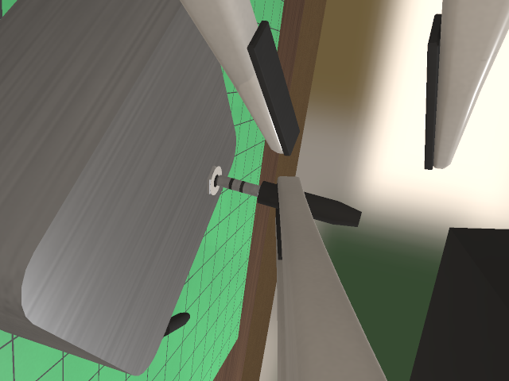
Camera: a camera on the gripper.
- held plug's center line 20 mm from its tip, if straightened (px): (280, 193)
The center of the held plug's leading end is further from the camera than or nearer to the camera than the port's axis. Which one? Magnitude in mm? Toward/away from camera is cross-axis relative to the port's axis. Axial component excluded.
0.7 mm further
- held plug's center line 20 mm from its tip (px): (280, 197)
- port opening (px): (216, 180)
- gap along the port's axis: 0.2 mm
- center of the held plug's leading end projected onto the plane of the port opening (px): (217, 179)
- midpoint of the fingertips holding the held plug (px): (287, 197)
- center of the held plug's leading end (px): (217, 179)
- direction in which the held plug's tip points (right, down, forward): [-0.94, -0.26, 0.21]
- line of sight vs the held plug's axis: 73 degrees
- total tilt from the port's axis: 4 degrees
